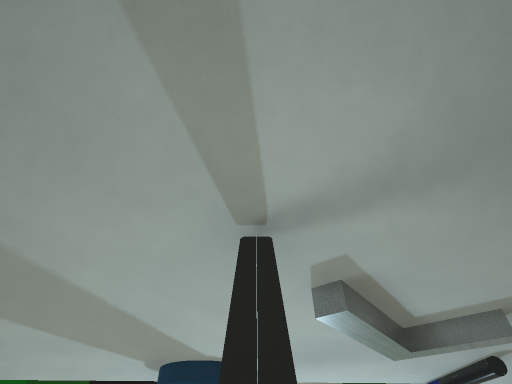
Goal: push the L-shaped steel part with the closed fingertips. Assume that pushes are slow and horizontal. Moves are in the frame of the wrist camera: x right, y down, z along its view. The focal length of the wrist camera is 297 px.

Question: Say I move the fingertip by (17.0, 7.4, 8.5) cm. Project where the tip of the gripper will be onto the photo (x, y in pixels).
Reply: (507, 329)

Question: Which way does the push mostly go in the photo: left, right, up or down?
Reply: right

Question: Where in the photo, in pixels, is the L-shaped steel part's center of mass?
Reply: (402, 330)

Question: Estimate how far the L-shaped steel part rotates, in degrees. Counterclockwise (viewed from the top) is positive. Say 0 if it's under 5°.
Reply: -23
